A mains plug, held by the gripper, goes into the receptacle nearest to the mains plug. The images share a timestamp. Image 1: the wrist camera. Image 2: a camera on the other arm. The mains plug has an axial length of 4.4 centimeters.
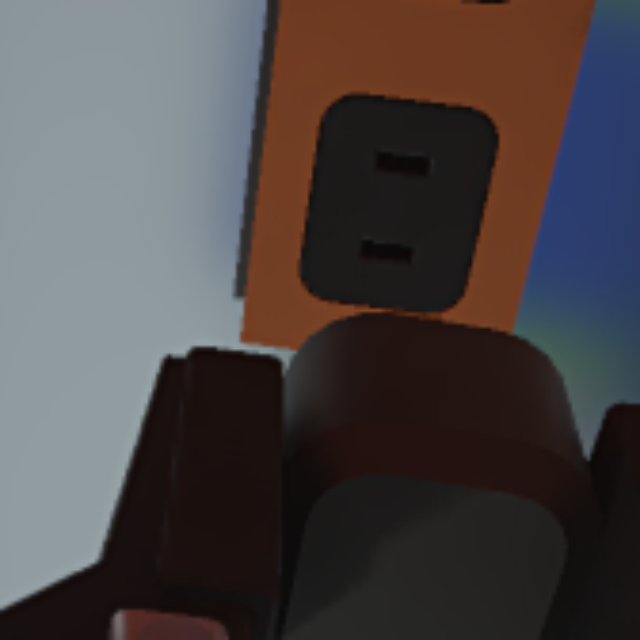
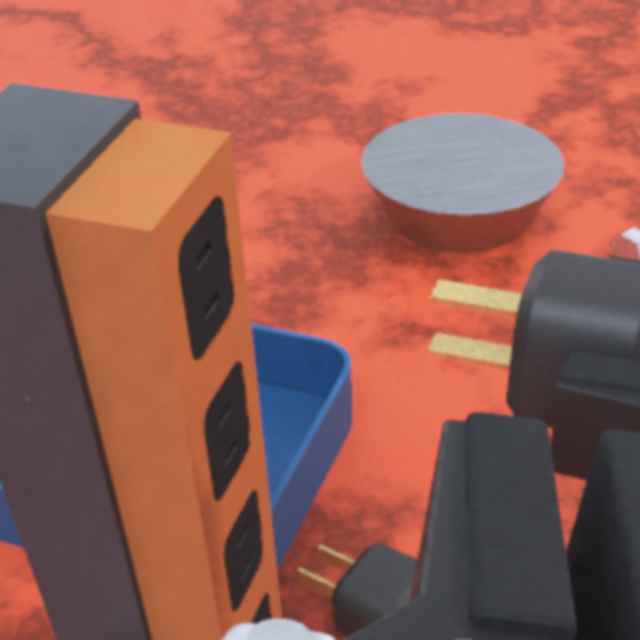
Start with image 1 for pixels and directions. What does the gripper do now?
It's lined up and straight, so push it straight in.
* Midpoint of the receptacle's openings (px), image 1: (395, 209)
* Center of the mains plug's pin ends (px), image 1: (399, 371)
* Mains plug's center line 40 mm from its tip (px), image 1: (412, 592)
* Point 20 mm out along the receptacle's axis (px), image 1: (397, 264)
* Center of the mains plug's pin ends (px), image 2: (432, 317)
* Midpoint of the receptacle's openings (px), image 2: (208, 280)
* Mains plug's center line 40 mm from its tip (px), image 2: (630, 354)
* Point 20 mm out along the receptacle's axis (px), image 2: (296, 295)
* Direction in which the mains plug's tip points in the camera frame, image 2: [-0.95, -0.22, 0.21]
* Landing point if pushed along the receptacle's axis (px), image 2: (208, 278)
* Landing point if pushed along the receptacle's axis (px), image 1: (394, 211)
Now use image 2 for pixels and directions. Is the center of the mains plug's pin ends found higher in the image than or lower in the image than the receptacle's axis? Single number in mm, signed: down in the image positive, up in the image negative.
-0.3
